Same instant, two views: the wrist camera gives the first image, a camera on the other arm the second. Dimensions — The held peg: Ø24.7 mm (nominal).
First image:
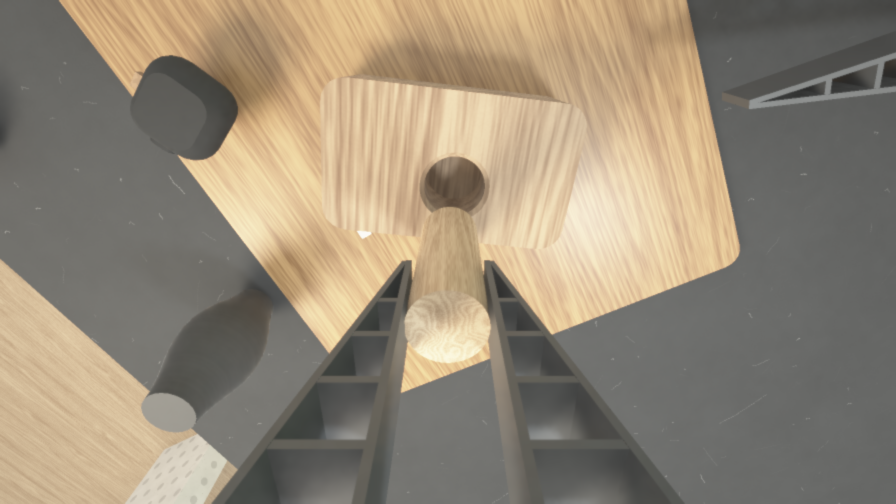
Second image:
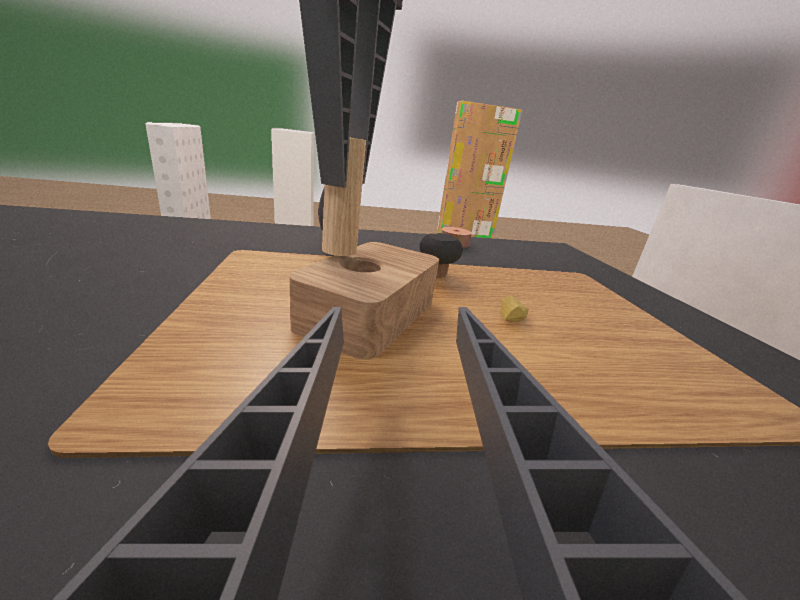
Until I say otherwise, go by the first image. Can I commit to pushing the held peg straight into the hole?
Not yet. Move the held peg 3 mm right and 19 mm to the near side. Then guide it straight in.
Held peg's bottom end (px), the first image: (449, 233)
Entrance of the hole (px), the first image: (454, 188)
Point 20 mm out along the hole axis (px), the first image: (455, 201)
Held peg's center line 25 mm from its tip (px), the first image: (449, 256)
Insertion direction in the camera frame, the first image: [0.00, -0.42, 0.91]
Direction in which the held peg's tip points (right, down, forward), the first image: [0.01, -0.40, 0.91]
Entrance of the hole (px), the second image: (361, 264)
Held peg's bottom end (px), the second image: (339, 250)
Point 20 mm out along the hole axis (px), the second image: (363, 236)
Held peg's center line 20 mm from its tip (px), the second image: (341, 222)
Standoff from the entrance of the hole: 6 mm
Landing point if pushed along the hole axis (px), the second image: (339, 258)
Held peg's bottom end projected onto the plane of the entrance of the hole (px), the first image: (449, 228)

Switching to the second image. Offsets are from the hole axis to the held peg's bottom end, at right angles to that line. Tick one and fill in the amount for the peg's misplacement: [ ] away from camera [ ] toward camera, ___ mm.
Away from camera, 10 mm

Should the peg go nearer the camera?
Yes
